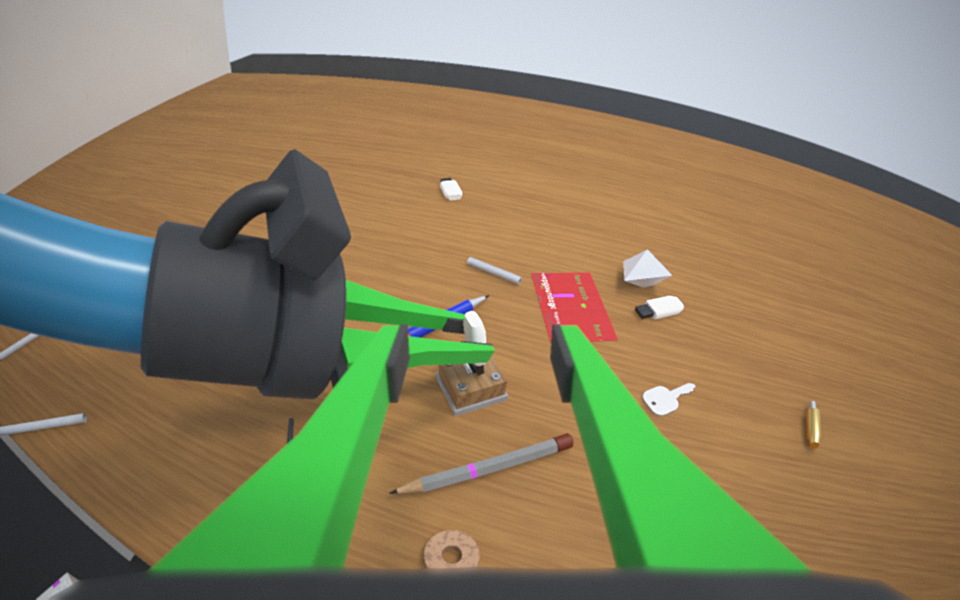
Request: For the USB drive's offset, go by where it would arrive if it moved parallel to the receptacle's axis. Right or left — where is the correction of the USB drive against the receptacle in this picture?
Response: Left

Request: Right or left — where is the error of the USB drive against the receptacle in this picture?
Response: Right

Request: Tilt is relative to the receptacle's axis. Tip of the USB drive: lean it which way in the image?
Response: Left

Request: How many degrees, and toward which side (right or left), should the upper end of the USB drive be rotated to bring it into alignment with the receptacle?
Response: 6° to the right

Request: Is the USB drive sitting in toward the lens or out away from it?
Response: in

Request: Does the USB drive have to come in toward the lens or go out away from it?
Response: out

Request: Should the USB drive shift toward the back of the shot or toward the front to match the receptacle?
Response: Toward the back
